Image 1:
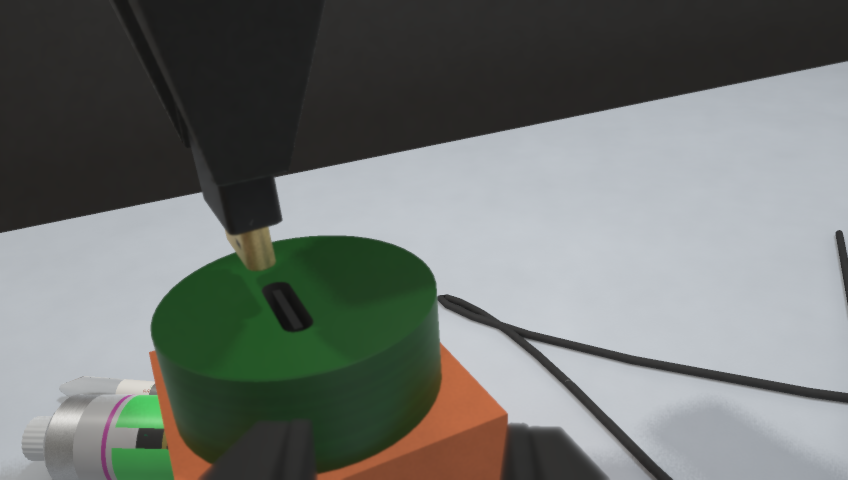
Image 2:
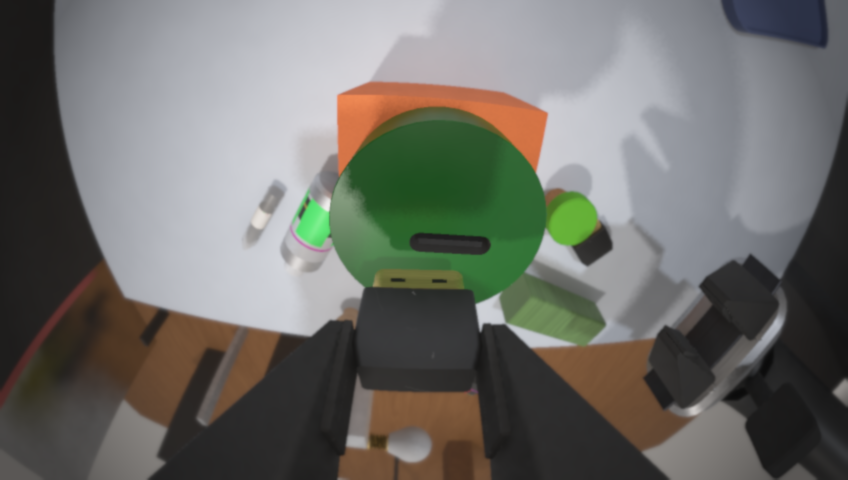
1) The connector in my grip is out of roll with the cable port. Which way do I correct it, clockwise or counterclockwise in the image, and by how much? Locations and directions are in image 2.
Clockwise, by 2°.
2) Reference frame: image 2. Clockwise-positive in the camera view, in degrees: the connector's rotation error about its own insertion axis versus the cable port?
-2°
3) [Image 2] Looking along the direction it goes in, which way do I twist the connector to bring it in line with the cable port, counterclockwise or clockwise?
Twist it 2° clockwise.
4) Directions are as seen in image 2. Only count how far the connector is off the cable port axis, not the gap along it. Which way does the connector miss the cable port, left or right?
left
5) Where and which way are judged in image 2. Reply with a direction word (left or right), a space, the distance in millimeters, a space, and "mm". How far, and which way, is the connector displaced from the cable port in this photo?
left 9.8 mm
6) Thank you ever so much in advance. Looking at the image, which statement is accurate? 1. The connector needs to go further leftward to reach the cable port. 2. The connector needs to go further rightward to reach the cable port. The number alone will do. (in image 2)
2
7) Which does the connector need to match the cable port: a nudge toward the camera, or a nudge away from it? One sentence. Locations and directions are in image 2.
It needs a nudge toward the camera.
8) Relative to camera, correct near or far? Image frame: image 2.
Near
